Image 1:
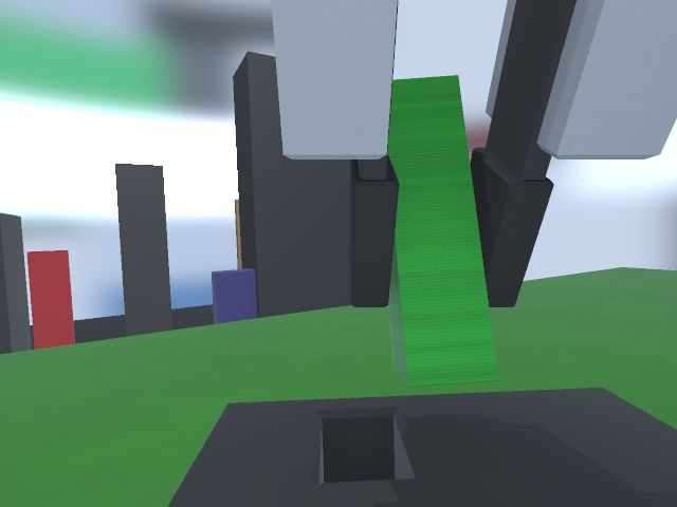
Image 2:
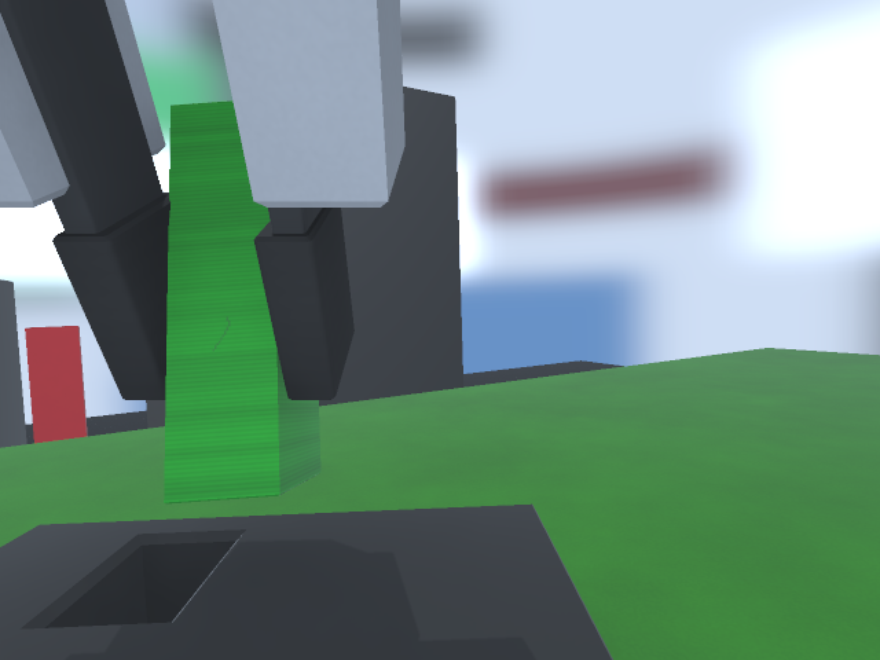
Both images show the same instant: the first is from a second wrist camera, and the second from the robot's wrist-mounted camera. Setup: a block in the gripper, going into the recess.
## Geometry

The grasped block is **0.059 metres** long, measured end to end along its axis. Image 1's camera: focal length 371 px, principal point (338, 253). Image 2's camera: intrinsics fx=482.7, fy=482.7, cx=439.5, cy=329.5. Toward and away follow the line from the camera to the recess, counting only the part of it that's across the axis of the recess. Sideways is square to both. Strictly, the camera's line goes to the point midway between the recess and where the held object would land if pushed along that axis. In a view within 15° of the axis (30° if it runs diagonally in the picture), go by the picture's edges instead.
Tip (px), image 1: (438, 373)
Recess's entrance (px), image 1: (361, 438)
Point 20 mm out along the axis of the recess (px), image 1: (359, 341)
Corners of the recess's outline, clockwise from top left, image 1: (321, 412), (393, 409), (416, 472), (318, 477)
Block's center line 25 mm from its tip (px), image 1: (425, 252)
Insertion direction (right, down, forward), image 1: [0.03, 1.00, 0.06]
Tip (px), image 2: (253, 486)
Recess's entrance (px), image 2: (152, 570)
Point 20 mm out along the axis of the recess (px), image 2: (143, 444)
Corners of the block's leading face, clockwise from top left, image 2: (163, 504), (233, 479), (321, 473), (279, 496)
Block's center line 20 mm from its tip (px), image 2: (252, 359)
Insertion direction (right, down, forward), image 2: [0.03, 1.00, 0.06]
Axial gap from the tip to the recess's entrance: 12.4 mm
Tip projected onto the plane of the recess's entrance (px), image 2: (257, 563)
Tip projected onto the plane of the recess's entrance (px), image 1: (439, 433)
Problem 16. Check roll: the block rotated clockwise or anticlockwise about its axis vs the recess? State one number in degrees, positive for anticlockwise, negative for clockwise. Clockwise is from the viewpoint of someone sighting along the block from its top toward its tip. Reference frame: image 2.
-2
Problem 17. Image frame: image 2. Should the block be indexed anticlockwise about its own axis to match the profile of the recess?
Yes
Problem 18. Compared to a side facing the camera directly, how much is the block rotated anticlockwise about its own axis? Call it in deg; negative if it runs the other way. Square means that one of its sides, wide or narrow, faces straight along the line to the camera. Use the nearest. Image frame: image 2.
-22
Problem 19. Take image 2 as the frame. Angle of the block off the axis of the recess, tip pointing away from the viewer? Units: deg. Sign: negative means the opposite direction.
-12
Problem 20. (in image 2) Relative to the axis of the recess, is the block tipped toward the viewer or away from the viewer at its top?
Away
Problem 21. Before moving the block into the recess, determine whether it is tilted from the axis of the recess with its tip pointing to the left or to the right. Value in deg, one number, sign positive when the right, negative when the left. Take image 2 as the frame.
-4
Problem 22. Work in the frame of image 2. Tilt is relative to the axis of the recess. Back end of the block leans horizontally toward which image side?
Right
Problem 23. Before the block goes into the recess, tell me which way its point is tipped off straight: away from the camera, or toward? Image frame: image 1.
Toward
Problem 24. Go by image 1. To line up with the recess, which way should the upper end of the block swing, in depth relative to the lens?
Toward the lens
